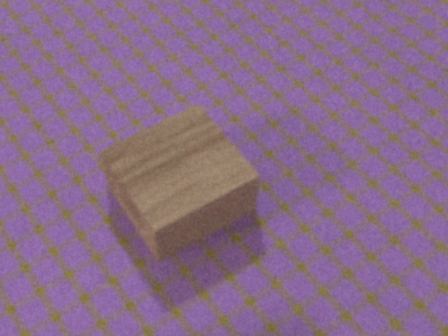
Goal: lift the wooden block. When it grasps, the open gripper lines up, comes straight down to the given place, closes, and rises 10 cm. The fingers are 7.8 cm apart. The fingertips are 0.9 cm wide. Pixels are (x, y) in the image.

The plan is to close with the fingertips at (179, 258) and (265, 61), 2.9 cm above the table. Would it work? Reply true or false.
false
